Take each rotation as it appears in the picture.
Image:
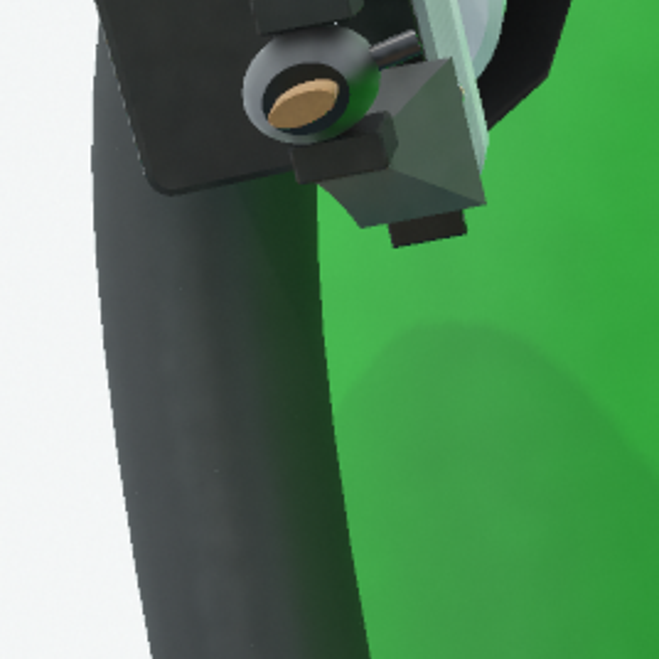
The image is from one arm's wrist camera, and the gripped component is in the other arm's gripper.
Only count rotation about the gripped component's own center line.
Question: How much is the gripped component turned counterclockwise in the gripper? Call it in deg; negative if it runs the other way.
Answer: 11
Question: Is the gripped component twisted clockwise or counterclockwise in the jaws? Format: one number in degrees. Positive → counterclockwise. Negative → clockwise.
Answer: 11
